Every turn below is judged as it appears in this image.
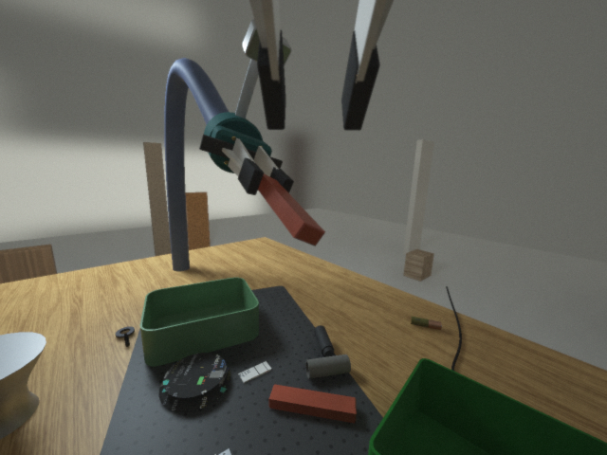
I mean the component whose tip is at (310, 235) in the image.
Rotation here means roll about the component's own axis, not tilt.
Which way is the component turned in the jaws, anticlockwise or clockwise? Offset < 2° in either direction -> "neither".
Clockwise
